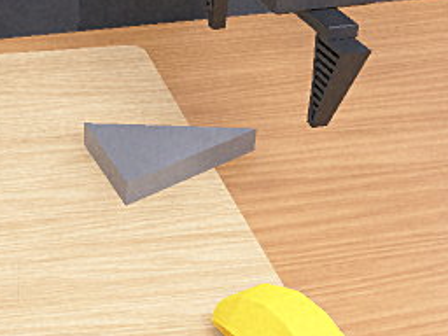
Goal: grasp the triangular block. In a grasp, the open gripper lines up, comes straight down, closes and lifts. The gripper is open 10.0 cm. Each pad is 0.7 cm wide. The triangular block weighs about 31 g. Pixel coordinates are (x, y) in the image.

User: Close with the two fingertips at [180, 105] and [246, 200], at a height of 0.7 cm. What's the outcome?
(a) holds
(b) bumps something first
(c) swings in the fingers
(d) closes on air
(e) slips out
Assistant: a
